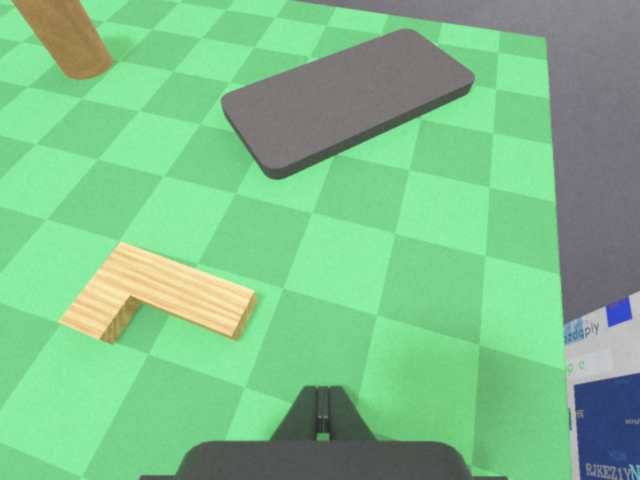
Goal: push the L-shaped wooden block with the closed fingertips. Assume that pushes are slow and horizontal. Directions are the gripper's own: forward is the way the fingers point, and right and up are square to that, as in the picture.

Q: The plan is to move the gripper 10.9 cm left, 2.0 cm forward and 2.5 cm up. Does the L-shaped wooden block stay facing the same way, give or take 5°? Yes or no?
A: No
